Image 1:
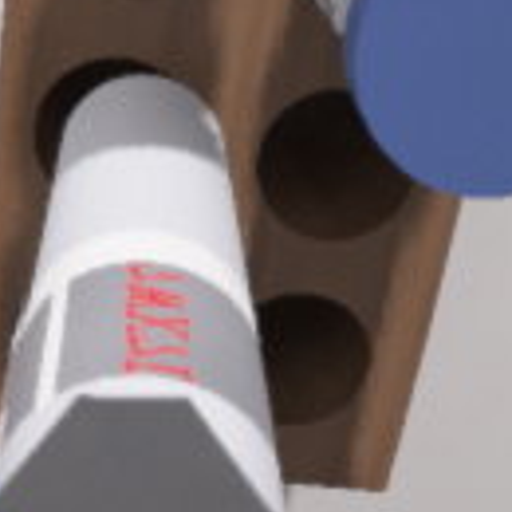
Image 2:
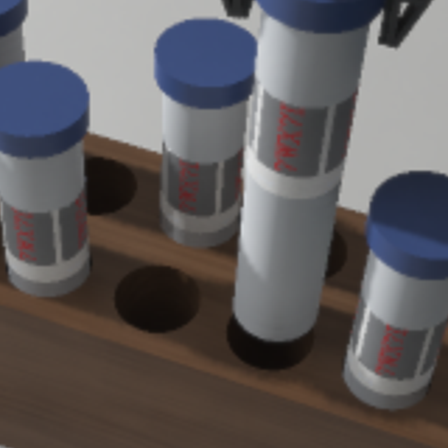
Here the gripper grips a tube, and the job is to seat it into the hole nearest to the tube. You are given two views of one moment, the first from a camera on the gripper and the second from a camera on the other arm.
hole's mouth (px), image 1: [115, 136]
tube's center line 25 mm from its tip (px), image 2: [283, 248]
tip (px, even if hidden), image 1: [142, 151]
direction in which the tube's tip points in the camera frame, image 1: [-0.01, -0.39, 0.92]

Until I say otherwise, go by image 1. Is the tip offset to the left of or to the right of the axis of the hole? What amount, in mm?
4.0 mm right

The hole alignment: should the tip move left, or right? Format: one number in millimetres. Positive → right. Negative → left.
-4.0
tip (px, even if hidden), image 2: [275, 309]
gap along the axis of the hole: 6.0 mm
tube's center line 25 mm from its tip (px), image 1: [141, 218]
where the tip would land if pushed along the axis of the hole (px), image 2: [273, 322]
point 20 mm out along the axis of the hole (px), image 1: [111, 185]

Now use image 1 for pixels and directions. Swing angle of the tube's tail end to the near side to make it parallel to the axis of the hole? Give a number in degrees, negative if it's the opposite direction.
0
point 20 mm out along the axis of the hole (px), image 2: [276, 287]
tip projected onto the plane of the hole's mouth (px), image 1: [142, 138]
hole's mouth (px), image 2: [270, 334]
